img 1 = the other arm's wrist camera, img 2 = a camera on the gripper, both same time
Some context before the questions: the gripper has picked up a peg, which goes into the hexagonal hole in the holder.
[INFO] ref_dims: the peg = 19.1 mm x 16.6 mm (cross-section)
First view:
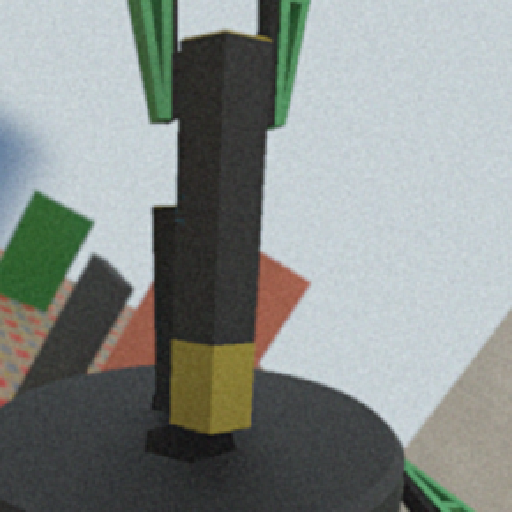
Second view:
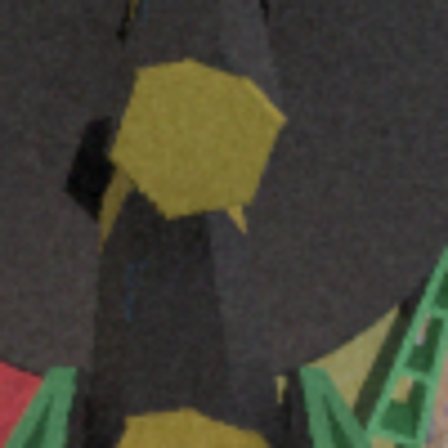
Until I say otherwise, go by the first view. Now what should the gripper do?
Twist the peg 4.1° counterclockwise, as seen from its rear end. Move the peg 5 mm left. Then slide it straight in.
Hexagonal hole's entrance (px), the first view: (189, 439)
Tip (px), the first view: (210, 418)
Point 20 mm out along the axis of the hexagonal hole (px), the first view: (189, 350)
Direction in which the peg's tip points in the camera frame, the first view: [-0.03, 0.97, 0.22]
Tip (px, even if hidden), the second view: (169, 192)
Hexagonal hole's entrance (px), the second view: (138, 175)
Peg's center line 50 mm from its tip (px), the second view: (181, 366)
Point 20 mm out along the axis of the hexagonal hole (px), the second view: (132, 230)
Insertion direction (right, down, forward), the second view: [-0.01, -0.28, 0.96]
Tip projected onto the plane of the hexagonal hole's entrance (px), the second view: (169, 181)
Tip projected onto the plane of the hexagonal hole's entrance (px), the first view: (210, 438)
